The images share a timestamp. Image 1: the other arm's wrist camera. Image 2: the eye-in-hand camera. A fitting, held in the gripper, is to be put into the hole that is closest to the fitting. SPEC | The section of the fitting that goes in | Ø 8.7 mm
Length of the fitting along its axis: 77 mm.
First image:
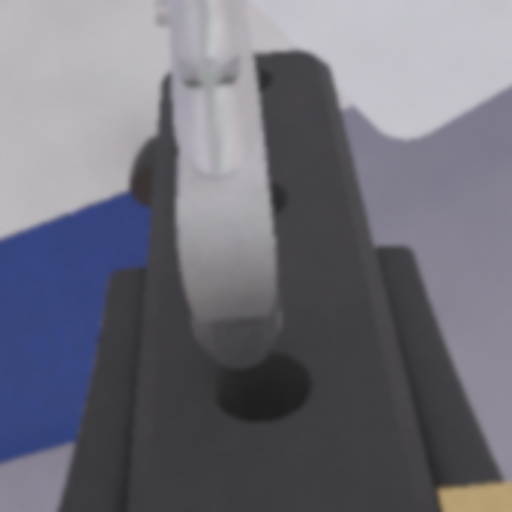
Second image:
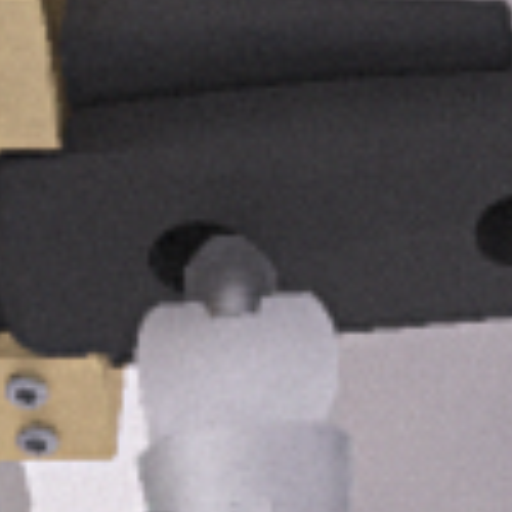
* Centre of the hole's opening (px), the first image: [262, 385]
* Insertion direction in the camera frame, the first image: [0.06, 0.89, 0.45]
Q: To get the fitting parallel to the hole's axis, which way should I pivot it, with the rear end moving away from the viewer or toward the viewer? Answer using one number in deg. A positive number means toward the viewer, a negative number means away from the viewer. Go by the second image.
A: 0
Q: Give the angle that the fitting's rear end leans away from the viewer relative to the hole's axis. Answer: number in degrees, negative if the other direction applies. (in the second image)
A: 0
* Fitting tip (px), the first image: [240, 348]
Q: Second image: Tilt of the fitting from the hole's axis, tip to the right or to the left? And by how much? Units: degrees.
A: 0 degrees
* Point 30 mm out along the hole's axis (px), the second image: [213, 476]
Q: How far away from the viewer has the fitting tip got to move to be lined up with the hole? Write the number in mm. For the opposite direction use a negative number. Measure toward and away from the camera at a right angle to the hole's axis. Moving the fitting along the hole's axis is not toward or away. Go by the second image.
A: 2
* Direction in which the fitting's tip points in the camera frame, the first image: [0.06, 0.89, 0.45]
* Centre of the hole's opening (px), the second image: [197, 258]
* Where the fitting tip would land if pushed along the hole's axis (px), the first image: [241, 365]
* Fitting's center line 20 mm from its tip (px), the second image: [240, 397]
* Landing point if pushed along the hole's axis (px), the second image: [226, 241]
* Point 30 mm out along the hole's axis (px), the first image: [239, 122]
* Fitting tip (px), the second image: [227, 256]
